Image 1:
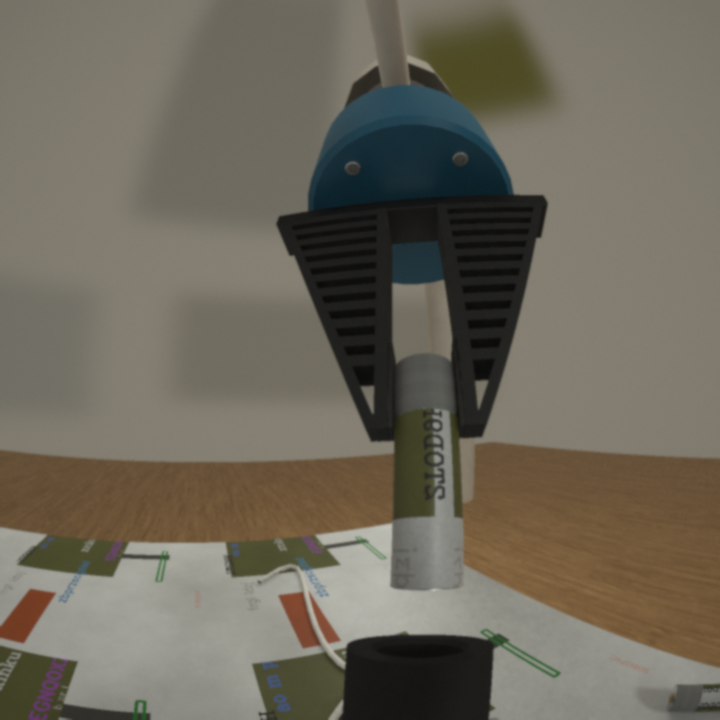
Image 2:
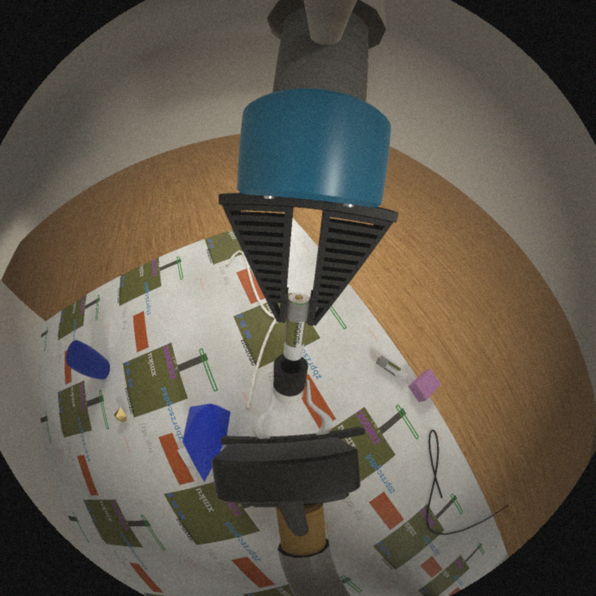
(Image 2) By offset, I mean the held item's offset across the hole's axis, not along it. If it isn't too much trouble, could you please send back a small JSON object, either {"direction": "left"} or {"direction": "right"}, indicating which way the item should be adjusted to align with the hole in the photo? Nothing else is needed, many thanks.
{"direction": "left"}
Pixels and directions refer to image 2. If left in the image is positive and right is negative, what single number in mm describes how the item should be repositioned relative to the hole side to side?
+0.9 mm
